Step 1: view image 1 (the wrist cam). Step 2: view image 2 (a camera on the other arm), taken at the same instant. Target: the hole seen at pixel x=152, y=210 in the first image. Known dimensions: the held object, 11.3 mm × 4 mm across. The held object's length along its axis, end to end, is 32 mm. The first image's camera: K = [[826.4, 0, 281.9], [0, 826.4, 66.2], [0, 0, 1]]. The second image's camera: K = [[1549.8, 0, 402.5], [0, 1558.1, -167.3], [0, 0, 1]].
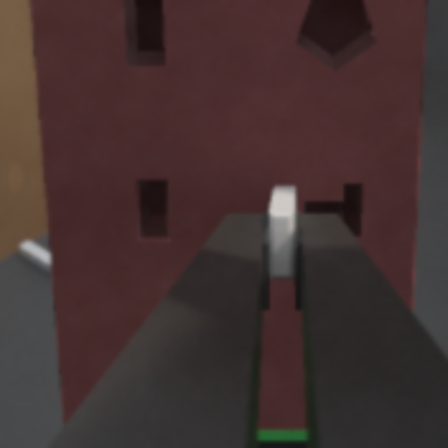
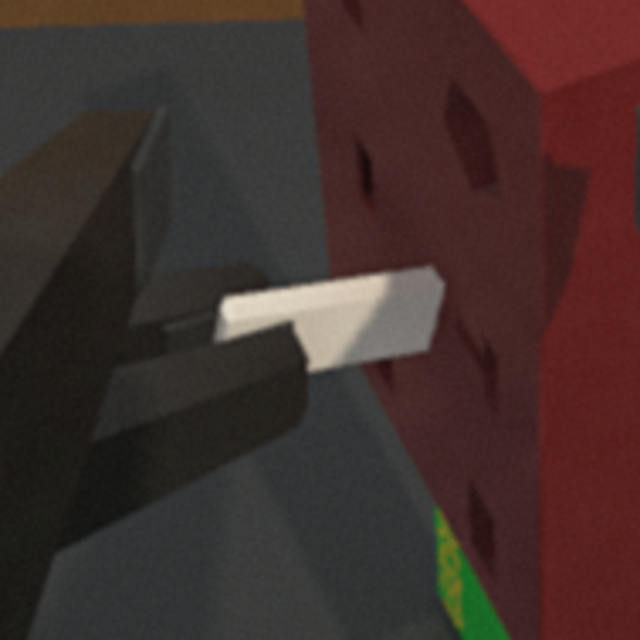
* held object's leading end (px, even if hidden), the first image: (284, 214)
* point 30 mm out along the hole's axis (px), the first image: (125, 285)
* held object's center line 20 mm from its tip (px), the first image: (283, 232)
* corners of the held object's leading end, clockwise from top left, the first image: (278, 190), (291, 190), (290, 238), (278, 238)
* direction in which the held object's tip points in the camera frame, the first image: [0.02, 0.01, 1.00]
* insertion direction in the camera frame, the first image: [0.00, -0.26, 0.97]
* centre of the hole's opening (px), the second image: (365, 178)
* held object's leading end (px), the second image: (434, 307)
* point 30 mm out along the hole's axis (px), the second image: (177, 246)
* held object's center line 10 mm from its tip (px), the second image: (369, 318)
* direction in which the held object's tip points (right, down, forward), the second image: [0.89, -0.01, 0.45]
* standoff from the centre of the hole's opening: 1.5 mm
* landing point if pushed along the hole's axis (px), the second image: (444, 303)
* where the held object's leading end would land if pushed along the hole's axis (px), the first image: (284, 211)

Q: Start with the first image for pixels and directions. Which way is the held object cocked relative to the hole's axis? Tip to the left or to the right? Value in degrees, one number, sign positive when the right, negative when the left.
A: +4

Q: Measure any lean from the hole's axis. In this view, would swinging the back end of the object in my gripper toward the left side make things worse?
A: Yes

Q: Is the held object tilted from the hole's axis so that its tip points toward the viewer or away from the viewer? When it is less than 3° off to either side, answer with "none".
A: away

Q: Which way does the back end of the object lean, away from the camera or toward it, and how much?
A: Toward the camera, 15 degrees.

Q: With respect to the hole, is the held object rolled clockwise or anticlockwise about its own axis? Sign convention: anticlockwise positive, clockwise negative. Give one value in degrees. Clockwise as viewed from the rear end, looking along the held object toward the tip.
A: 0

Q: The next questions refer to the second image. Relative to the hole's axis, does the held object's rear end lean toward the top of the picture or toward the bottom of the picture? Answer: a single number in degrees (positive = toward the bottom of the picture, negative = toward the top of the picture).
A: -11
